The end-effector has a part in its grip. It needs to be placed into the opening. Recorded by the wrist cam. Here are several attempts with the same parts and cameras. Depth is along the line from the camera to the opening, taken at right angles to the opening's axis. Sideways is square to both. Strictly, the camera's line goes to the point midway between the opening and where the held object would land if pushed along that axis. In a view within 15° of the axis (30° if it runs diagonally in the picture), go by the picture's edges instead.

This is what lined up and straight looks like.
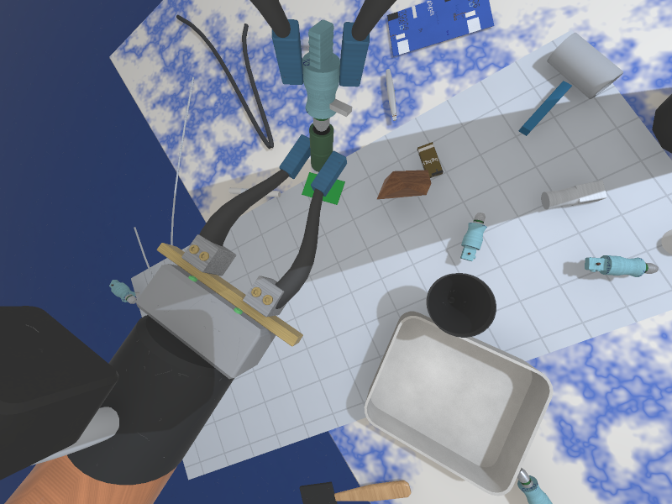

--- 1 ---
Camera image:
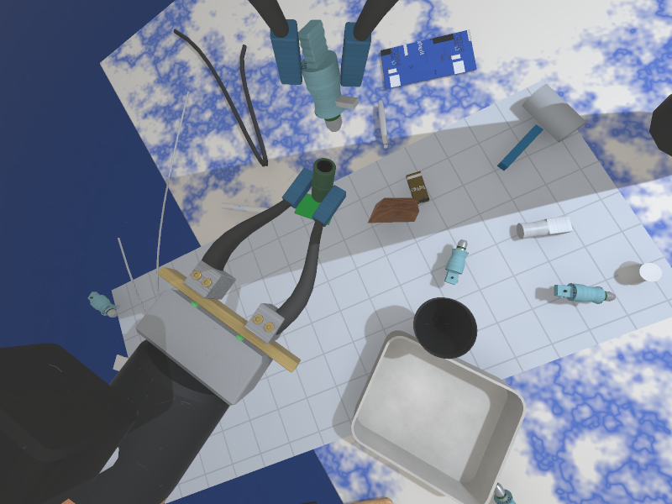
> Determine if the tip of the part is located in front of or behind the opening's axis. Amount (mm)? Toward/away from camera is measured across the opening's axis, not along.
behind, 9.9 mm

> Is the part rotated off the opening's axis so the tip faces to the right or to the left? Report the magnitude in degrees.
right, 20°

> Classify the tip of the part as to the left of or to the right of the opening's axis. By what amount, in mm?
right, 3.4 mm

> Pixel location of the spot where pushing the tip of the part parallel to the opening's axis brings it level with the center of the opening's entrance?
(331, 155)

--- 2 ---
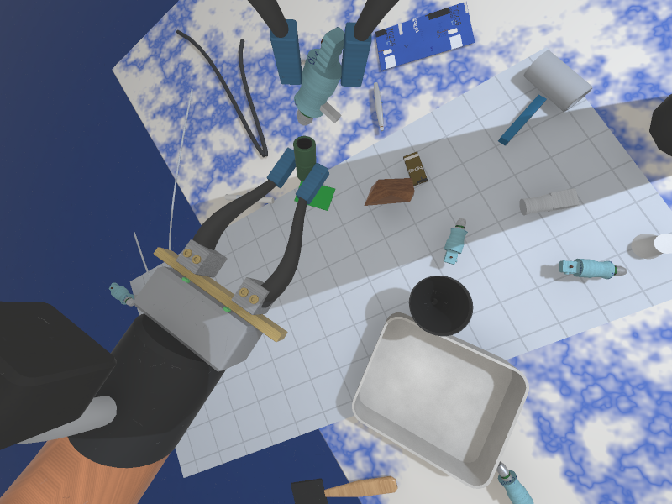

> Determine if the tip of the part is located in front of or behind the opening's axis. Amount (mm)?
in front, 2.1 mm

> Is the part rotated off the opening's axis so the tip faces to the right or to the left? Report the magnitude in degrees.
left, 20°

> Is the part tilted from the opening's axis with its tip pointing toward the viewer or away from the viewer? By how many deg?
away, 9°

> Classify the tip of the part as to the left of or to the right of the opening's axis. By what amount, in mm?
right, 0.2 mm

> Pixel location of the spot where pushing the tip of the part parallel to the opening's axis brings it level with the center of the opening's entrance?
(304, 145)

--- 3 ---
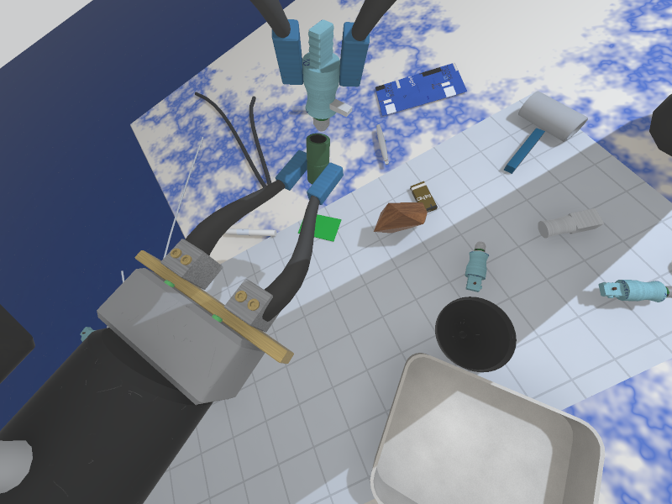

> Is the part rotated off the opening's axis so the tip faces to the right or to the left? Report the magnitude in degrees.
right, 1°

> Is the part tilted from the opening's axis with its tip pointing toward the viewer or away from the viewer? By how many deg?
away, 15°

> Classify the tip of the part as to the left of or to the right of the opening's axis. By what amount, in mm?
right, 1.9 mm

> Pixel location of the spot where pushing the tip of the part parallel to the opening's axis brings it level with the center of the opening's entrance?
(321, 138)

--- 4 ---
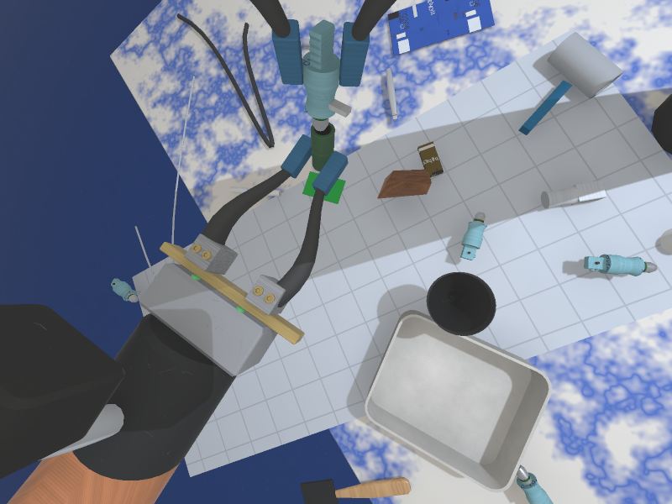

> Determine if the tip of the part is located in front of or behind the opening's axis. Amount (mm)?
in front, 0.8 mm

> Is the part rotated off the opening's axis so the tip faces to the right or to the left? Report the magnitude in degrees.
left, 1°

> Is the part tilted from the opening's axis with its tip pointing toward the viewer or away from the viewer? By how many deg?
0°

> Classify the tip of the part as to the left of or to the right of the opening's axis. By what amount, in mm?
left, 1.5 mm

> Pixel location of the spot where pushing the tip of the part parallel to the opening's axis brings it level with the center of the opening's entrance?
(320, 129)

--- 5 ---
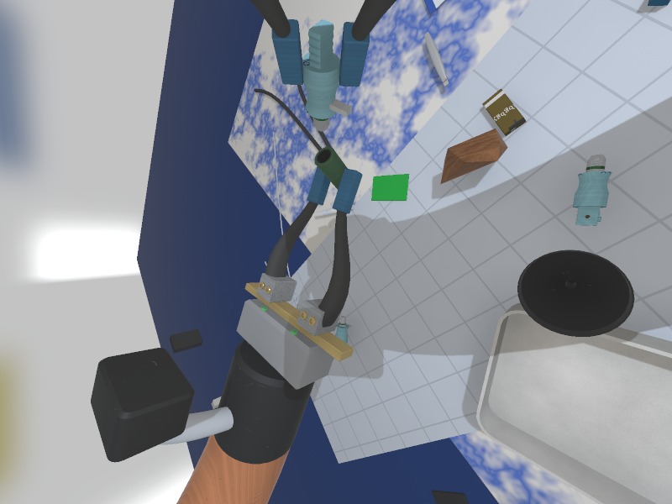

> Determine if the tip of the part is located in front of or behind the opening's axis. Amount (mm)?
behind, 4.8 mm

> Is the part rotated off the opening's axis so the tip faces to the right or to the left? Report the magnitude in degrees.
left, 28°

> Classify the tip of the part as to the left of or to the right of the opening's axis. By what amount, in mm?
right, 9.0 mm

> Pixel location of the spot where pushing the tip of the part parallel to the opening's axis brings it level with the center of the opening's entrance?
(332, 142)
